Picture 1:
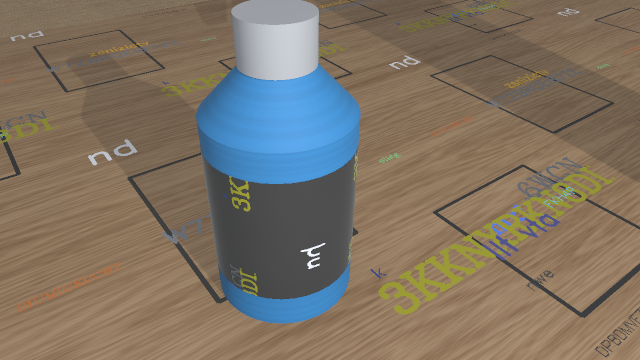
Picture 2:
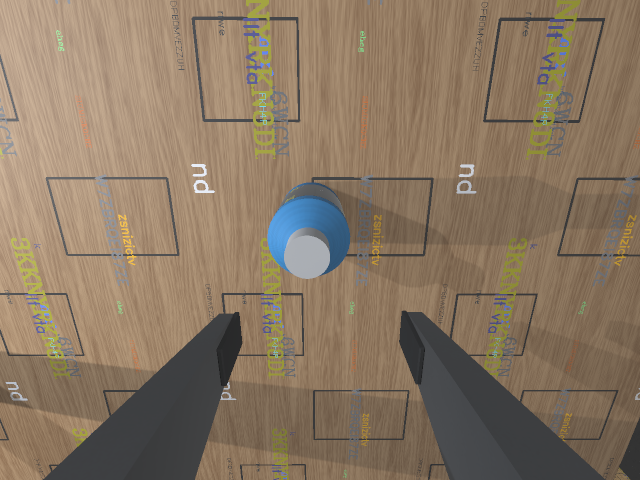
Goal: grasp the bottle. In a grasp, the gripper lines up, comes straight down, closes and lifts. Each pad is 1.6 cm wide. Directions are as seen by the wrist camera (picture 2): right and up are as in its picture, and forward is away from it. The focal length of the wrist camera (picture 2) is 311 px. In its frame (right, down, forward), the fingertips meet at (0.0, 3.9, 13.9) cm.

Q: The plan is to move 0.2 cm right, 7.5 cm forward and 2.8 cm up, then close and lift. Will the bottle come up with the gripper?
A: Yes.

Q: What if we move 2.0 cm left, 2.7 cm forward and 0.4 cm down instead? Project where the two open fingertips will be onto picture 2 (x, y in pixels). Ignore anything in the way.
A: (216, 320) and (349, 319)

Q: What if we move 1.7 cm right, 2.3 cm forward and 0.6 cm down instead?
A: (284, 326) and (421, 325)

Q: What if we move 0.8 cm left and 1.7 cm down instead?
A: (223, 366) and (382, 365)

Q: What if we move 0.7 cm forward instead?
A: (244, 323) and (396, 322)
